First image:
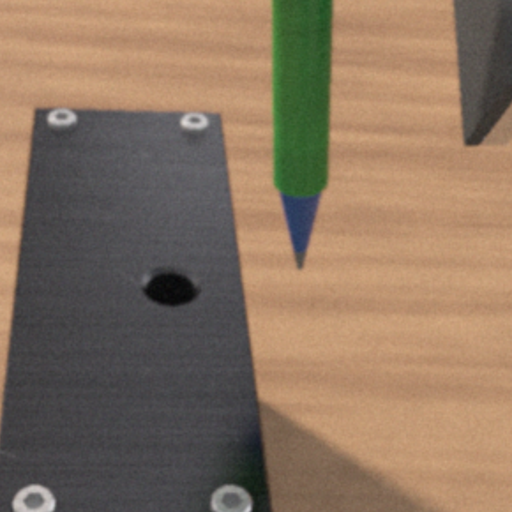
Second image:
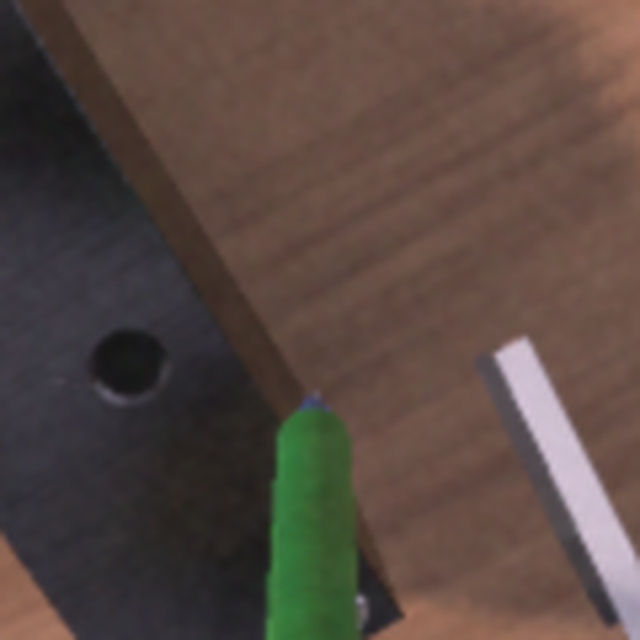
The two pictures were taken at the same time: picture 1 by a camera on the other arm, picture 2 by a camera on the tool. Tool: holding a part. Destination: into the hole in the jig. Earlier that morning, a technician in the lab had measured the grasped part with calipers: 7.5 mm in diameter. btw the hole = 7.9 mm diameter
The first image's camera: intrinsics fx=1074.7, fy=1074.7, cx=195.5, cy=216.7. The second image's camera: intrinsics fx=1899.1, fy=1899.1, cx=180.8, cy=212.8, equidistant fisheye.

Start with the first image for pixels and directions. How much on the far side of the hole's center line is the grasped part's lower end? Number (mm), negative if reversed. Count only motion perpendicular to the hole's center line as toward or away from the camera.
-7
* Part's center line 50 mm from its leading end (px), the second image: (313,586)
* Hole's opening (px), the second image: (128,366)
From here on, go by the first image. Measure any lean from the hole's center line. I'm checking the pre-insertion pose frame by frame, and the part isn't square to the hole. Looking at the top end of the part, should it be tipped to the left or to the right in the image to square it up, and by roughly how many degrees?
To the right, about 7°
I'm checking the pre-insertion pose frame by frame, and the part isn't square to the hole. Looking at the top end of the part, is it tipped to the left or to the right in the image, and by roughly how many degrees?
To the left, about 7°
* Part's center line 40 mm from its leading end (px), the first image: (302,10)
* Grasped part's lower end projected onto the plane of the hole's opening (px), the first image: (288,331)
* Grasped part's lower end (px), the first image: (299,268)
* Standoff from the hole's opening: 13 mm
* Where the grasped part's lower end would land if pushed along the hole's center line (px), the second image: (299,357)
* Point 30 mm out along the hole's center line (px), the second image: (142,461)
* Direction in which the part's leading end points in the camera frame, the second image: [0.07, -0.24, 0.97]
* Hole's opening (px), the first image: (171,285)
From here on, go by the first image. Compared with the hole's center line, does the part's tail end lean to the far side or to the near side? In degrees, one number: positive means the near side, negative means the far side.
-3
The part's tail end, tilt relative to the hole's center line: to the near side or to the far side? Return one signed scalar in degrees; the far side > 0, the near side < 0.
3
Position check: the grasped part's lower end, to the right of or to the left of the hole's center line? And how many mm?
Right, 19 mm
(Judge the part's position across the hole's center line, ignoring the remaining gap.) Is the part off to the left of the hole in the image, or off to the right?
It's off to the right.
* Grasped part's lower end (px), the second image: (314,394)
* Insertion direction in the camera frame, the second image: [-0.07, -0.24, 0.97]
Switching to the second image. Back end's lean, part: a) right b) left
b
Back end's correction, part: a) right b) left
a
